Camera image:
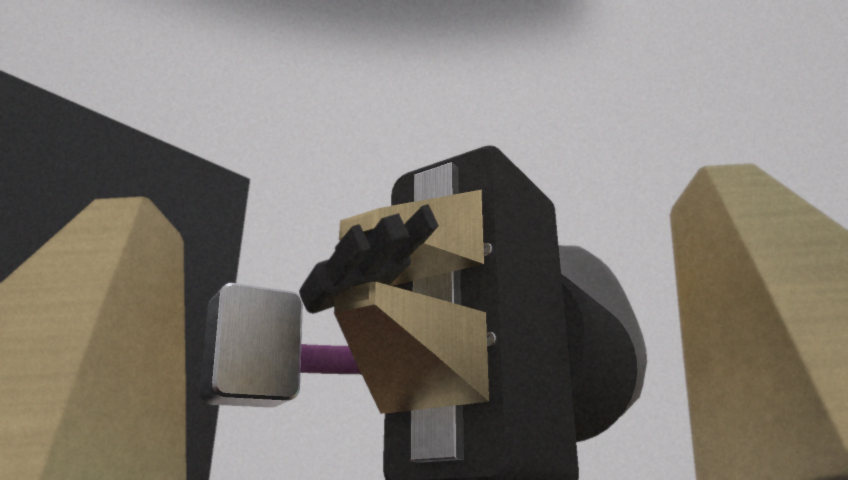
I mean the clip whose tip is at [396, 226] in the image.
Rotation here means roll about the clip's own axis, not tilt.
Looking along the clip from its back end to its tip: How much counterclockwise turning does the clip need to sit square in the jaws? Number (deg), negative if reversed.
+27.0

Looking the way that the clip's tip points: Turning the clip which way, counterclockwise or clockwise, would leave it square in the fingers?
counterclockwise

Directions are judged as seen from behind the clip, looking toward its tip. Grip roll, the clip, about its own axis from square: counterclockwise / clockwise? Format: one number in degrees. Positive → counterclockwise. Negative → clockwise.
-27.0
